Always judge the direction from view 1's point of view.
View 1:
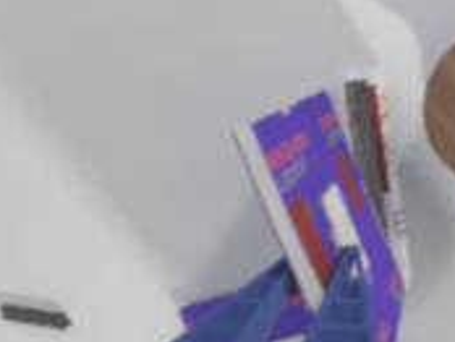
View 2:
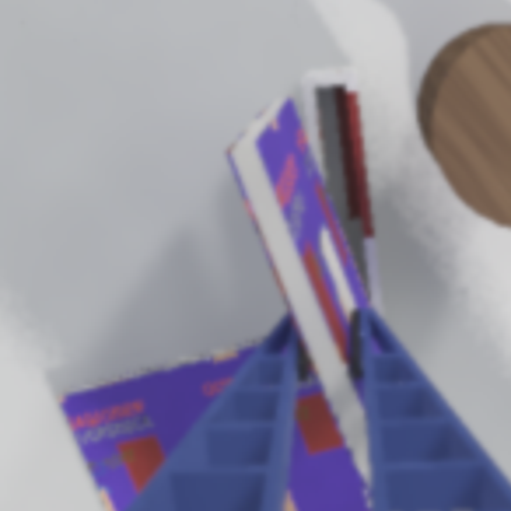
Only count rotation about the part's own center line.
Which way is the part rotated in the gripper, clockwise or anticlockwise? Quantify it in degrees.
Anticlockwise, 19°
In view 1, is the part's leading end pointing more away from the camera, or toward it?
Away
